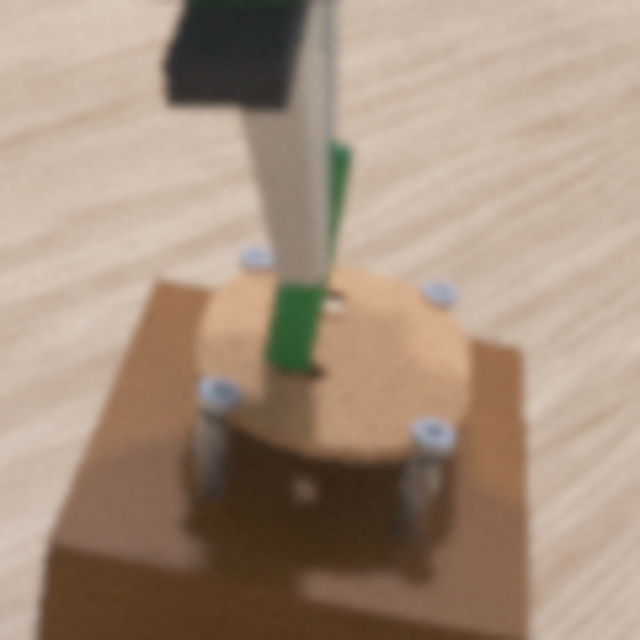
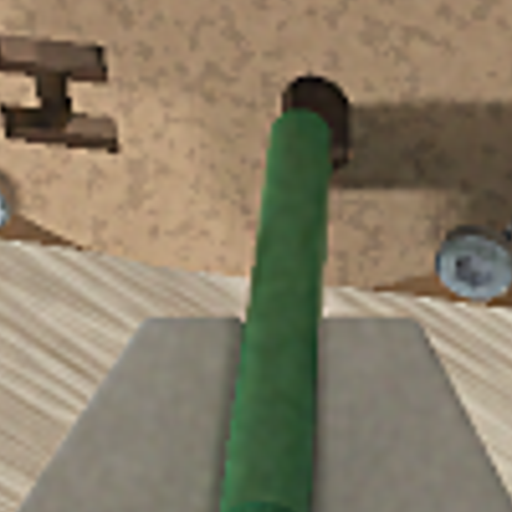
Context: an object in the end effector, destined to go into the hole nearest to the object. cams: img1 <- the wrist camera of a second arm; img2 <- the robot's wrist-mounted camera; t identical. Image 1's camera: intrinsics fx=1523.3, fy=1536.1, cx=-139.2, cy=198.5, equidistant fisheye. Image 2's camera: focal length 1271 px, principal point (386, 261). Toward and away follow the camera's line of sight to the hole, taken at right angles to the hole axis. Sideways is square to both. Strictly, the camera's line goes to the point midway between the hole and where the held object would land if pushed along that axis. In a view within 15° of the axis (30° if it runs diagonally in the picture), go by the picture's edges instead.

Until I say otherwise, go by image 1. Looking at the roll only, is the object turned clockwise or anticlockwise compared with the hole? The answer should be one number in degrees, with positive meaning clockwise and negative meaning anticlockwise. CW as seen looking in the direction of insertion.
0

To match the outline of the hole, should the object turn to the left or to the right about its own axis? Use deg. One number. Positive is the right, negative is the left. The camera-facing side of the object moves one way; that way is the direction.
0

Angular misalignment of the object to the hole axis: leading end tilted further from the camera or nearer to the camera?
further

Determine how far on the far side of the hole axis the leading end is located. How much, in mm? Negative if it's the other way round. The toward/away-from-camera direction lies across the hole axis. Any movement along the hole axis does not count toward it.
+1.2

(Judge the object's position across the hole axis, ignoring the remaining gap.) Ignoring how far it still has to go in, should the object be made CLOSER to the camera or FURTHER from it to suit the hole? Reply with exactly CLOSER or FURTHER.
CLOSER
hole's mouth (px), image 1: (300, 369)
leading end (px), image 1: (287, 358)
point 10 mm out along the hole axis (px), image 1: (312, 308)
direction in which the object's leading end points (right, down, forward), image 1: [0.04, 0.79, 0.61]
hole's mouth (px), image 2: (316, 125)
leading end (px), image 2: (300, 153)
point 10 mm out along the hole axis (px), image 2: (279, 204)
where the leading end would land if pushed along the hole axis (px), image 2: (303, 149)
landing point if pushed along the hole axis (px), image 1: (286, 362)
